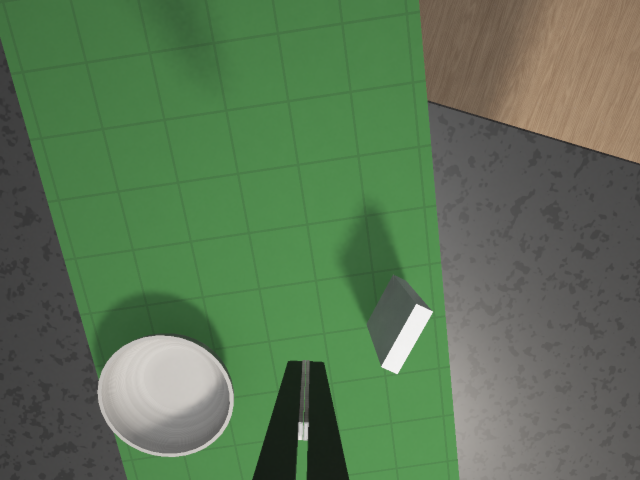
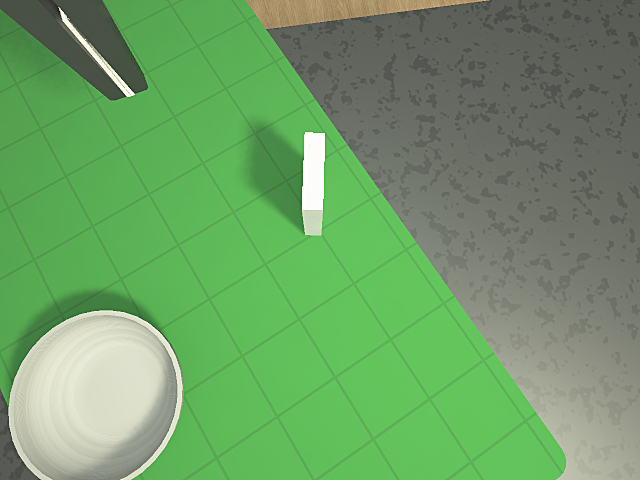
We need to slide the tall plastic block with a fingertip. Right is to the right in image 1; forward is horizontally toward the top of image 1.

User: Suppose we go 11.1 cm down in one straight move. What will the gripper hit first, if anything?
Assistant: Nothing
